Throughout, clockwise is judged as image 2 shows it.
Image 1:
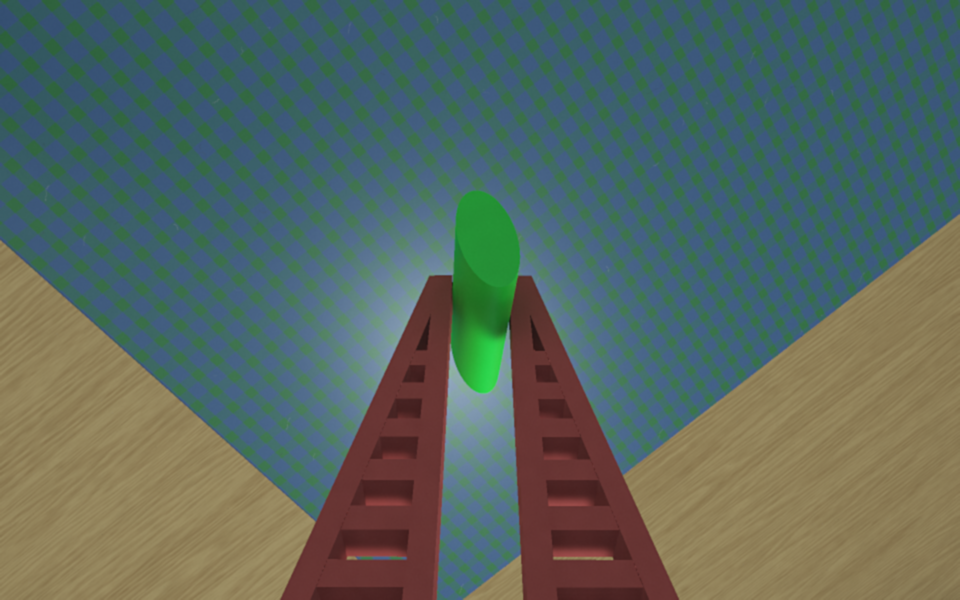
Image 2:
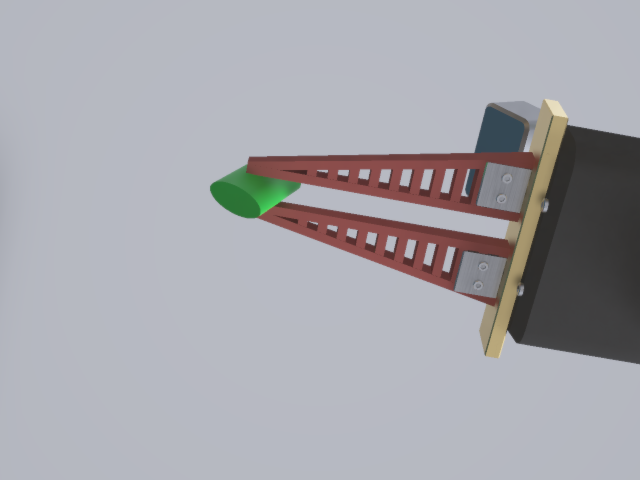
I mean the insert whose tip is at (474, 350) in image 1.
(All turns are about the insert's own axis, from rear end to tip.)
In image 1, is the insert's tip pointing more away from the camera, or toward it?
away

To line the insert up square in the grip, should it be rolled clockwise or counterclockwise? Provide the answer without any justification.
counterclockwise

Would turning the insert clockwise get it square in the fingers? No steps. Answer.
no
